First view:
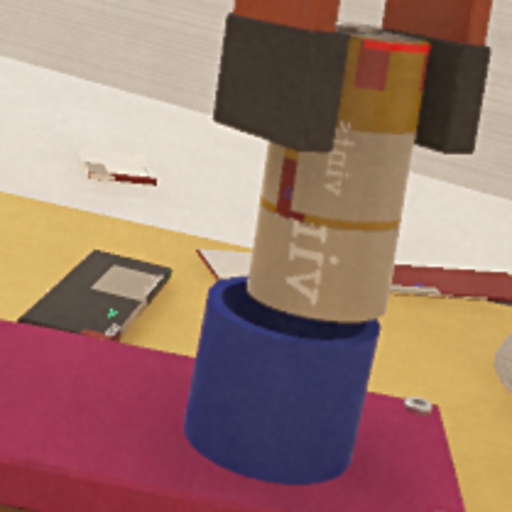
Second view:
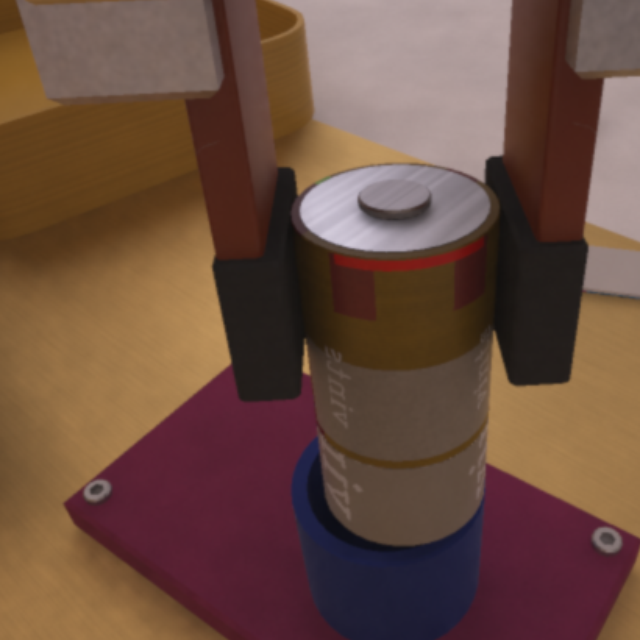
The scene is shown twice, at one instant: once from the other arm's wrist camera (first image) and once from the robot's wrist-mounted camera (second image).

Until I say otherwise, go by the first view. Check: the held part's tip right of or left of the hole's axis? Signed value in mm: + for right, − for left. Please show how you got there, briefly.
Lower end at [316, 299], hole at [293, 308]
Gap along the axis ≈ 2.7 mm
Pushed straight in, it lands at [313, 313]
Its miss has a component of 20.2 px right
Scale that way ≈ 5.42 px/mm
Offset = 20.2 / 5.42 = 3.7 mm
Final answer: 3.7

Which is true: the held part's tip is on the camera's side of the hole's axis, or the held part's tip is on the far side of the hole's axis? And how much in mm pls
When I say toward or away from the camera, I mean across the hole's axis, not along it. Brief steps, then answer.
The first view: lower end at [316, 299], hole at [293, 308]
The second view: lower end at [404, 481], hole at [388, 480]
Let g be the gap along the axis, d the offset away from the first view's camera, and s the offset to the right in the first view
s ≈ 3.7 mm
In the first view it looks 2.5 mm out along the axis: 0.94 g + 0.35 d = 2.5
In the second view it looks 2.6 mm across the axis (right is positive): 0.67 d + 0.74 s = 2.6
Solving: g = 2.7 mm, d = -0.2 mm
Final answer: camera's side, 0.2 mm

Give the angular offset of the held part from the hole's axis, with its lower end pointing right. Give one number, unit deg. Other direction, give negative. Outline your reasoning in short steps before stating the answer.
Lower end at [316, 299]
50 mm back along its center line: [357, 31]
If it were straight, that would be at [371, 35]
The difference has a component of 14.6 px left
At about 5.69 px/mm, that's 14.6 / 5.69 = 2.6 mm
Its top leans asin(2.6 / 50) = 3° that way, so its lower end points right
Final answer: 3

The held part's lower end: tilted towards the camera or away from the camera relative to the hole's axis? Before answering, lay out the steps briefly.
If it were straight, the held part would be seen about 70° from end-on
It's seen about 74° from end-on
Its top leans 74 - 70 = 4° away from the camera, so its lower end points towards the camera
Final answer: towards
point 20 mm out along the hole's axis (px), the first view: [314, 207]
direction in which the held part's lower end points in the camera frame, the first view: [-0.13, 0.98, 0.15]
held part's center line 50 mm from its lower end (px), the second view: [394, 203]
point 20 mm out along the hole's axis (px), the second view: [382, 397]
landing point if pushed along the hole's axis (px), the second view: [404, 491]
